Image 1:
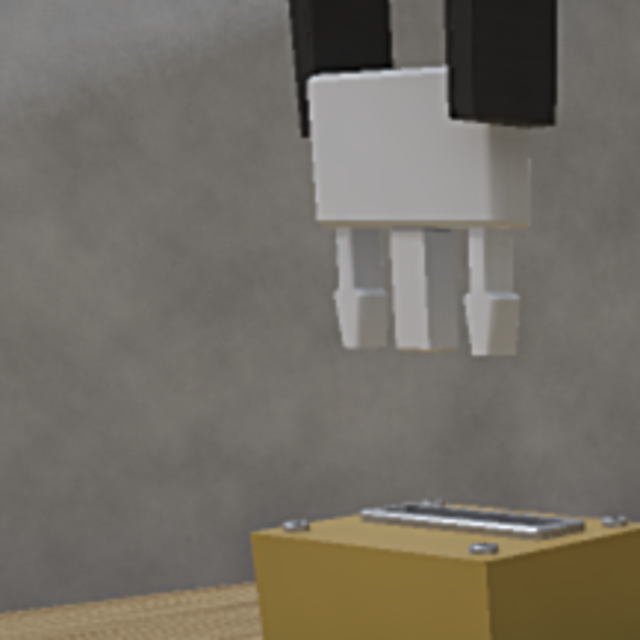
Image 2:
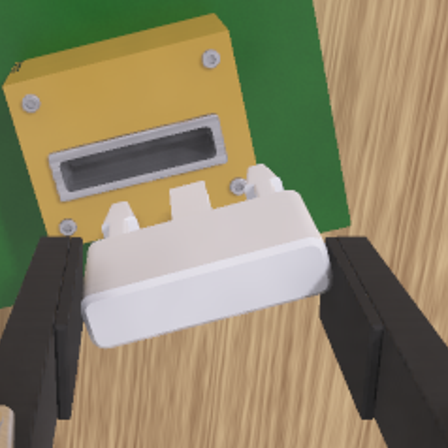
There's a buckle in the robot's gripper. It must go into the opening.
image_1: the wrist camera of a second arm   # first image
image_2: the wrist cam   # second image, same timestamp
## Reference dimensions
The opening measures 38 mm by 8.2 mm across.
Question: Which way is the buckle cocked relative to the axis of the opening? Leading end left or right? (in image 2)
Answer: Right
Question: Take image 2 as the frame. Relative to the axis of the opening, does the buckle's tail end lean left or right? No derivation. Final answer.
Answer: Left
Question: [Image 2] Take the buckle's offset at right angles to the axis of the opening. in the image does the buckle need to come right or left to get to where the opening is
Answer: left
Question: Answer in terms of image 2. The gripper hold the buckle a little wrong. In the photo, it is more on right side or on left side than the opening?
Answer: Right side
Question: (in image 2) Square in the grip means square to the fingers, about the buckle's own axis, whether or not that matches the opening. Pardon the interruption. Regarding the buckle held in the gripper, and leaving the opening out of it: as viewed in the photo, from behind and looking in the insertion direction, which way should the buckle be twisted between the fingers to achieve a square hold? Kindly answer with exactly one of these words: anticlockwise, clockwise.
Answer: clockwise
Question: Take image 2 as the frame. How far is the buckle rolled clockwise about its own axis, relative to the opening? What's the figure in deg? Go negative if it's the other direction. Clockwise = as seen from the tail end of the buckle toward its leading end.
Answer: -3
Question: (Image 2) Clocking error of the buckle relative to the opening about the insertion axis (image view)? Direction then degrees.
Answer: CCW 3 deg
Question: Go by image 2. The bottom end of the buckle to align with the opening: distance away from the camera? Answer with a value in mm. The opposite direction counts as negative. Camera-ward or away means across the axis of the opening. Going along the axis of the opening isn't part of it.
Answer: -2
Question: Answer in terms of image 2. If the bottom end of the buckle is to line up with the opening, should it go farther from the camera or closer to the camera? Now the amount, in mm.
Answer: Closer, 2 mm
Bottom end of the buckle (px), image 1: [427, 350]
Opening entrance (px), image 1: [469, 515]
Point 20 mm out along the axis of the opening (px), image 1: [461, 397]
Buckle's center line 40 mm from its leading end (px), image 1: [415, 95]
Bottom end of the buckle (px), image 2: [191, 200]
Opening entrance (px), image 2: [138, 159]
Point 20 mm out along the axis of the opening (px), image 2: [140, 187]
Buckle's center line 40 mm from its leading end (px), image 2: [204, 288]
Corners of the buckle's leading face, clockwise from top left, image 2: [110, 204], [264, 162], [272, 195], [120, 236]
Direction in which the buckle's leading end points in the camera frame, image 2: [0.00, -0.34, 0.94]
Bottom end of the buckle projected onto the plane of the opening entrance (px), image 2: [180, 160]
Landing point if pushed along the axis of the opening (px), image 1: [439, 509]
